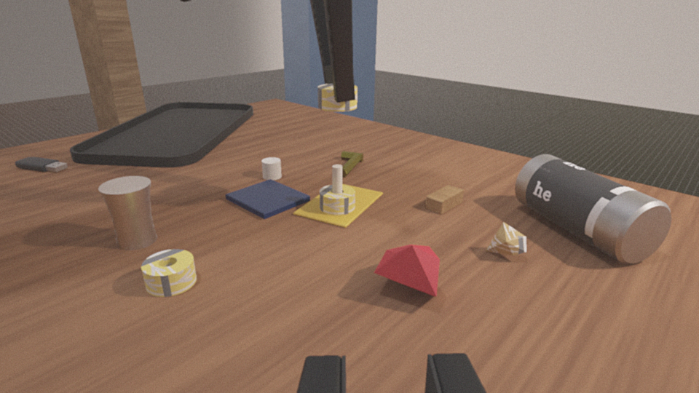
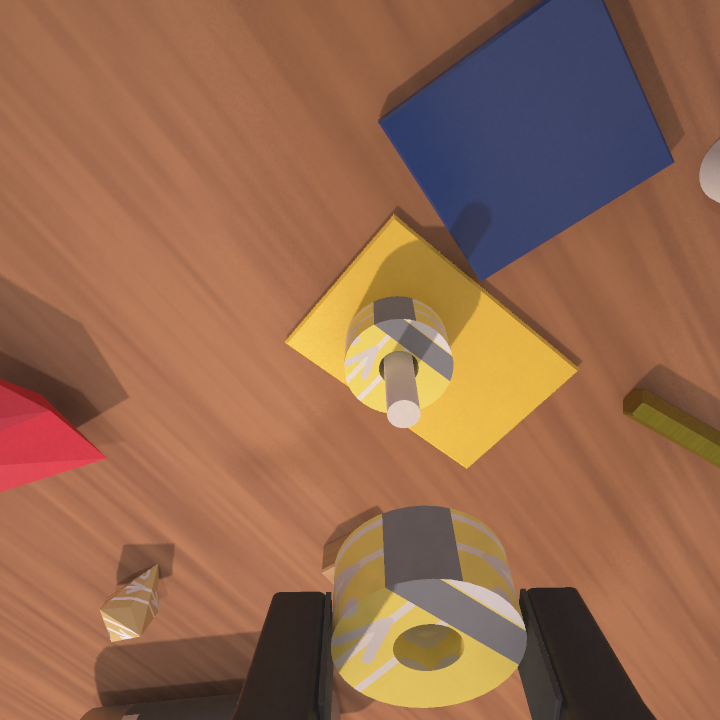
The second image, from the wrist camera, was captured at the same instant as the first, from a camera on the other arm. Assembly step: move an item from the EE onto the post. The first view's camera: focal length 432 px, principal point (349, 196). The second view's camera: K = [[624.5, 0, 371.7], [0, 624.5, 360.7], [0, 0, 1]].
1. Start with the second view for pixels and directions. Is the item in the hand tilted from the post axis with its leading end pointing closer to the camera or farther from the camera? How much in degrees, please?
0°
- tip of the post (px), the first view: (337, 166)
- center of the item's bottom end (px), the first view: (337, 107)
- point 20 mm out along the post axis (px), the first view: (337, 139)
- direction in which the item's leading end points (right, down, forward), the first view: [-0.01, 0.91, 0.41]
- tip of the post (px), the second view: (403, 414)
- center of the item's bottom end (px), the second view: (420, 569)
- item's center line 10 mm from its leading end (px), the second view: (426, 625)
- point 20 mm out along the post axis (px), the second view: (410, 474)
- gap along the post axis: 43 mm
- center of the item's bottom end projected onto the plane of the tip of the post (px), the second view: (403, 414)
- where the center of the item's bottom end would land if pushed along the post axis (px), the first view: (337, 166)
